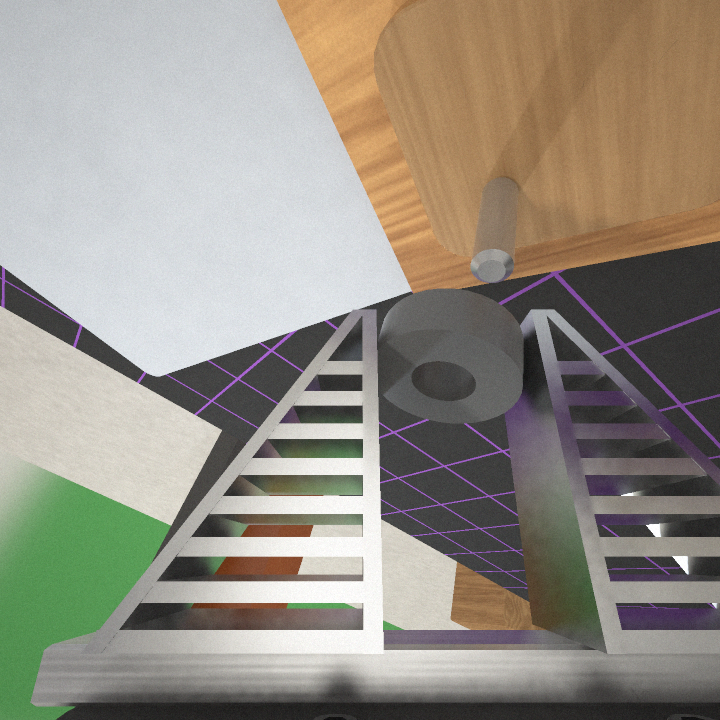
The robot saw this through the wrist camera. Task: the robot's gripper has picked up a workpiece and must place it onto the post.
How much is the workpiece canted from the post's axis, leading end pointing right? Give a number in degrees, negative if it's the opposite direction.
-0.6
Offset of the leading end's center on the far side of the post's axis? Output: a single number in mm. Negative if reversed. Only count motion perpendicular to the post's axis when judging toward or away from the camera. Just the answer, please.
-6
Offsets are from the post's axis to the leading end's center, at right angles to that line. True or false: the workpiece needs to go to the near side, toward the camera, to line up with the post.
False
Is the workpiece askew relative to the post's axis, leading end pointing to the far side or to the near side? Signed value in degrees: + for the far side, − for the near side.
-0.1
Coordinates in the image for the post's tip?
(491, 271)
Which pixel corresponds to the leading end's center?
(449, 340)
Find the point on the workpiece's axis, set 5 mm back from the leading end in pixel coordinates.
(446, 362)
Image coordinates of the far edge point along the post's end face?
(489, 281)
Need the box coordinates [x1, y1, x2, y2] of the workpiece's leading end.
[382, 287, 523, 383]
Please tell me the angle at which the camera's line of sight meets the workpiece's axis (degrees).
47.2°
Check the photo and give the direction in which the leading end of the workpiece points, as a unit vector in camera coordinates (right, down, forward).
[0.25, -0.75, 0.61]
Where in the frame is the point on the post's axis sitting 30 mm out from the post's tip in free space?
(479, 374)
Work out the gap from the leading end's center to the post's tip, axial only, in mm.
29 mm
